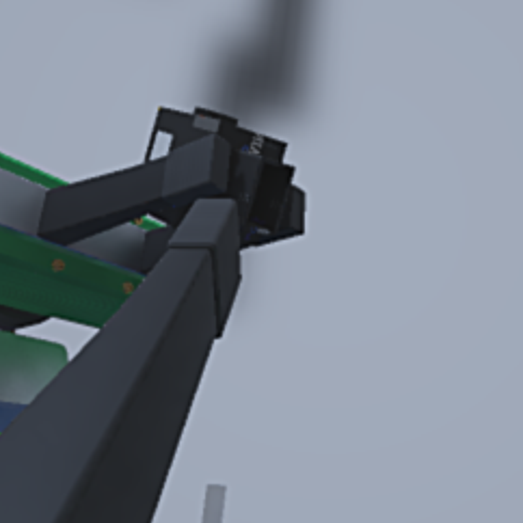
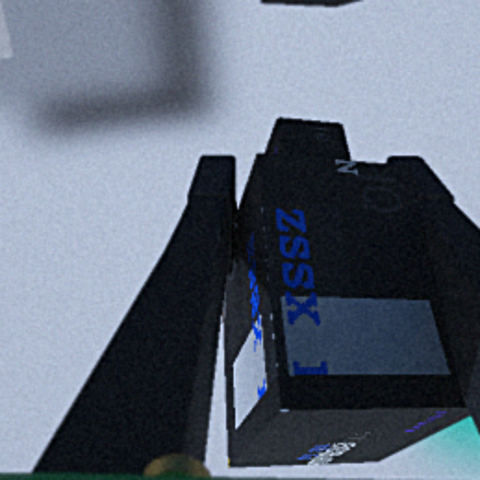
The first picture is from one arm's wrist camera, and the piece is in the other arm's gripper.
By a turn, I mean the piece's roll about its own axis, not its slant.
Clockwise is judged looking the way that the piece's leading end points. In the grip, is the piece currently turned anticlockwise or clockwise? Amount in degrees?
Clockwise, 13 deg
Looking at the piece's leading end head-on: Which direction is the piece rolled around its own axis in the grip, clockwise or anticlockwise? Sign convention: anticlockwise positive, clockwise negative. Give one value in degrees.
13
